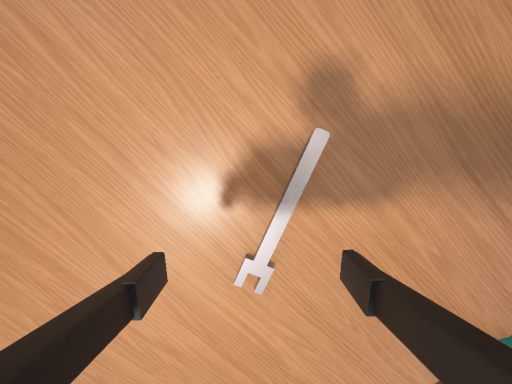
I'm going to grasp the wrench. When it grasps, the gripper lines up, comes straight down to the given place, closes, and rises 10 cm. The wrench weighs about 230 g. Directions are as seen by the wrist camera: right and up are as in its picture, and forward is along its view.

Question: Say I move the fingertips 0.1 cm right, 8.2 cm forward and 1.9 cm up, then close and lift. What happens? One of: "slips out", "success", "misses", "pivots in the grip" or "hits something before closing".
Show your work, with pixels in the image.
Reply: Open fingertips: (206, 215) and (303, 214)
Their height above the table: 0.4 cm
Way in: clear.
The fingers overlap it by 0.5 cm from their tips.
Width at the pads: 1.7 cm
Once gripped, the pads press on it head-on.
Weight: about 230 g
Center of mass: (278, 222), 1.0 cm horizontally from the middle of where it's gripped
The pads can hold that.
Answer: success

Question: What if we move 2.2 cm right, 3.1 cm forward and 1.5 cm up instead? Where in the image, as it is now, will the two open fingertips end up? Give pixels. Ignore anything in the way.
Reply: (216, 229) and (350, 228)

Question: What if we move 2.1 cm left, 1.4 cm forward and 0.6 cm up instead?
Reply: (144, 248) and (298, 247)

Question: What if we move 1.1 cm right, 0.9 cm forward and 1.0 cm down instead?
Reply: (191, 277) and (352, 275)

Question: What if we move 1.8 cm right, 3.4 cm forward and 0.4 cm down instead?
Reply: (212, 253) and (343, 252)

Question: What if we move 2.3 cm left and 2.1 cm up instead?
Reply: (126, 230) and (300, 228)

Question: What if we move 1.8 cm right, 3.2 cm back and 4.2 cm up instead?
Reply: (171, 195) and (424, 193)

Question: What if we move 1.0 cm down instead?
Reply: (167, 284) and (341, 281)
